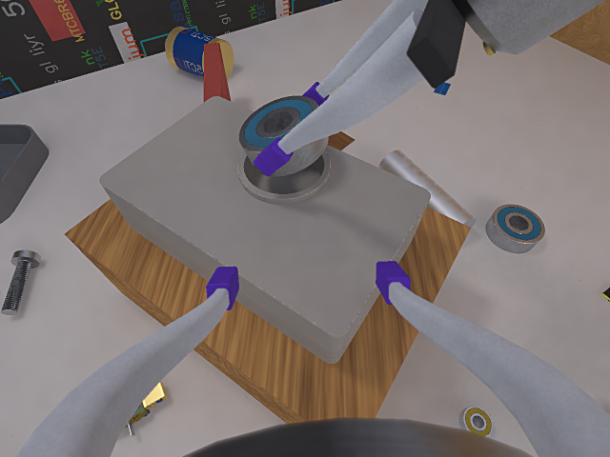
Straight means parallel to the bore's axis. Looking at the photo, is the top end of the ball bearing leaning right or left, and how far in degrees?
Left, 18°
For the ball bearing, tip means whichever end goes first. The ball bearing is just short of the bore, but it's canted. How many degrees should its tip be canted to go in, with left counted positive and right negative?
+18°
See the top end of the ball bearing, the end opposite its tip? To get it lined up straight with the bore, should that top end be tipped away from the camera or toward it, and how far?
Toward the camera, 4 degrees.
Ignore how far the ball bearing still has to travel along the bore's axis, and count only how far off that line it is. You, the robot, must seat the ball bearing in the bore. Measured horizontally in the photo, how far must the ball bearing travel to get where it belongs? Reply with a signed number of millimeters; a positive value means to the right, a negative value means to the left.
-3.2 mm
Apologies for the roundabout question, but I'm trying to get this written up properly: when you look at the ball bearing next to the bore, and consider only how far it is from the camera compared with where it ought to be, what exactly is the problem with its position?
It's too far from the camera
